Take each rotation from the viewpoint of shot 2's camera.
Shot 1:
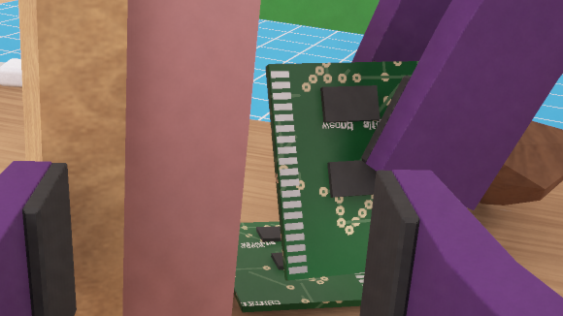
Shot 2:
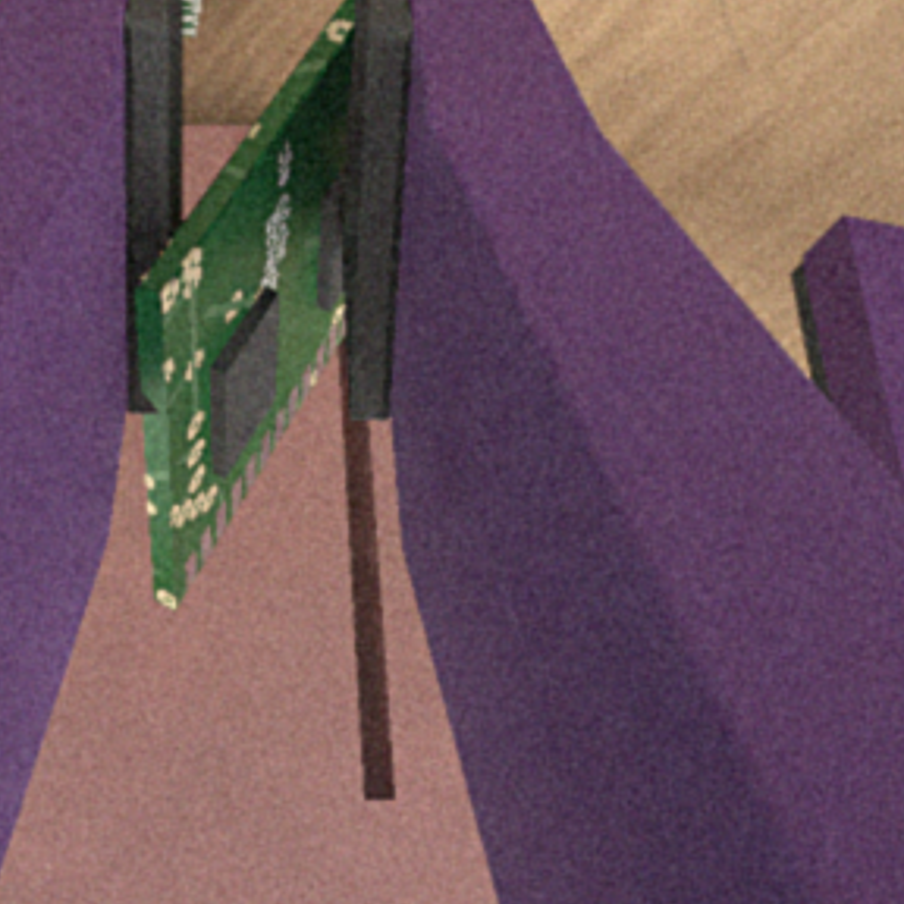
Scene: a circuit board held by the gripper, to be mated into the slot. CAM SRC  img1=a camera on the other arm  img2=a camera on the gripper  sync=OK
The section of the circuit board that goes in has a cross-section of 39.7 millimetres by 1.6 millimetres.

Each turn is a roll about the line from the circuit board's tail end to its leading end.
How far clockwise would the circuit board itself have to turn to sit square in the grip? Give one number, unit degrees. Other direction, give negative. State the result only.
-27

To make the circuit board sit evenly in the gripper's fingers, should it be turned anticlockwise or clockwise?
anticlockwise
